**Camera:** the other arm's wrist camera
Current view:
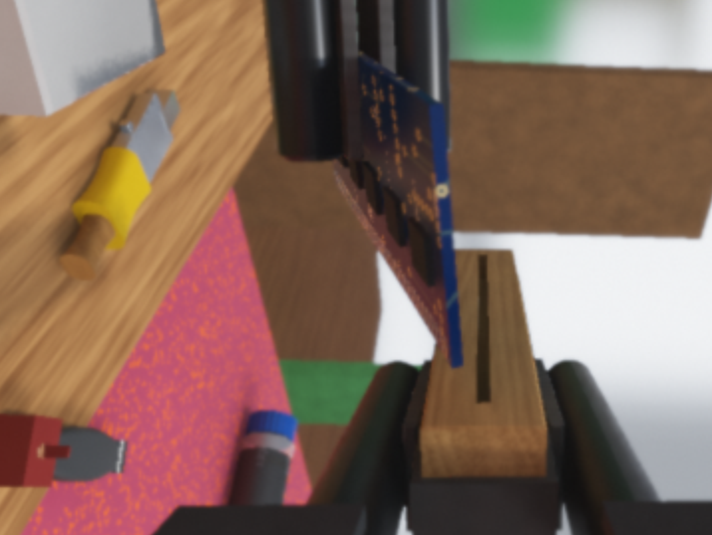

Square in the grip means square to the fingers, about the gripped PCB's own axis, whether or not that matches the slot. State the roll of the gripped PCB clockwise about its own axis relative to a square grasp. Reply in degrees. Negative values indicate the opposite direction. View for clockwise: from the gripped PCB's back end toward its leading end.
0
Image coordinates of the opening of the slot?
(483, 307)
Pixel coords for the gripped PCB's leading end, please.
(382, 251)
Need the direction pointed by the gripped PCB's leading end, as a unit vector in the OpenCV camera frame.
[0.05, 0.89, 0.46]
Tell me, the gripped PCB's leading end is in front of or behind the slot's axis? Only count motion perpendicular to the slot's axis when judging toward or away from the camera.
in front
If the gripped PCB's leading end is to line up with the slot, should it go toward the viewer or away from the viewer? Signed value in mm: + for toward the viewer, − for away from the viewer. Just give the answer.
-5.2
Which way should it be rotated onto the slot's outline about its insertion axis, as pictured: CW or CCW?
CW
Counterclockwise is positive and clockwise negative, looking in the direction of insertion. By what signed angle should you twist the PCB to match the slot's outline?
-20°
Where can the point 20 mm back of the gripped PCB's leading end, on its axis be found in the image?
(368, 138)
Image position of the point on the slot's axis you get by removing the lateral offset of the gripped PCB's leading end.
(482, 242)
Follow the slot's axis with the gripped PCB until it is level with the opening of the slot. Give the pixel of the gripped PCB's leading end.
(385, 319)
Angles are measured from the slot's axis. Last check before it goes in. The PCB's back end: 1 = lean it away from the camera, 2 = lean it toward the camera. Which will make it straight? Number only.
1
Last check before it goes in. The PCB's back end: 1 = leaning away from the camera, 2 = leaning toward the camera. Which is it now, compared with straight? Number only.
2
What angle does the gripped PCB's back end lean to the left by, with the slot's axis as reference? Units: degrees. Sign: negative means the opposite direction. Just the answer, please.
3
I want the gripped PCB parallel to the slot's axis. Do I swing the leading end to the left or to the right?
left
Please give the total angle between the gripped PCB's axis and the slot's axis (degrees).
11
